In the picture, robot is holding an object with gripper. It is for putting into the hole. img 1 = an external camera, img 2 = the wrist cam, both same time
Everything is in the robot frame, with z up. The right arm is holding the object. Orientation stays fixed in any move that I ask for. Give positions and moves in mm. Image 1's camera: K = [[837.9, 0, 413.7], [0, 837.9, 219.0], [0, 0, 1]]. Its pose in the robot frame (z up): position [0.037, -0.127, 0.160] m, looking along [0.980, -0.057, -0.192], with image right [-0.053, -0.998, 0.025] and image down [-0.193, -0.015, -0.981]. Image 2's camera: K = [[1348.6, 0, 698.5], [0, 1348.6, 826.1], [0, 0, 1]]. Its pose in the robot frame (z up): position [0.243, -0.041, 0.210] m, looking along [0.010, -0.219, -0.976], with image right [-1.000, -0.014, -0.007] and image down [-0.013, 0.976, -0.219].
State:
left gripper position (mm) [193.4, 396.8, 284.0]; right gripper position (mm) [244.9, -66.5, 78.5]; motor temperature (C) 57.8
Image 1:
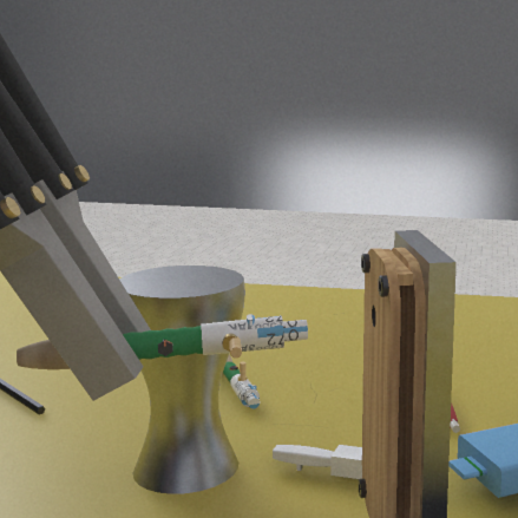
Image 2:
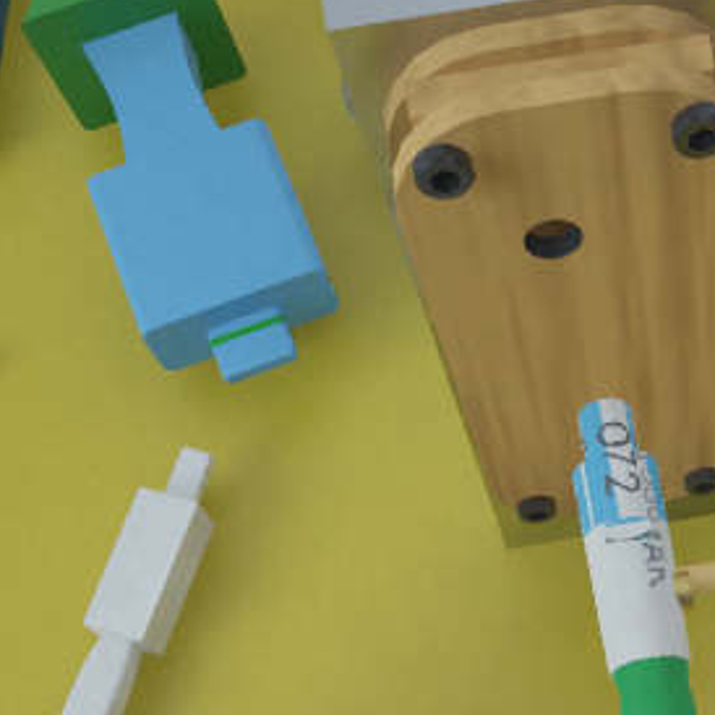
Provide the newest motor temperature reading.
57.8 C

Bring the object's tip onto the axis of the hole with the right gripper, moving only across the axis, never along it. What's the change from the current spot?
[2.0, 0.4, 2.1]

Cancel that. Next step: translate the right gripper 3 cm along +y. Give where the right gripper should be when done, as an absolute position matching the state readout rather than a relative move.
[244.9, -36.5, 78.5]
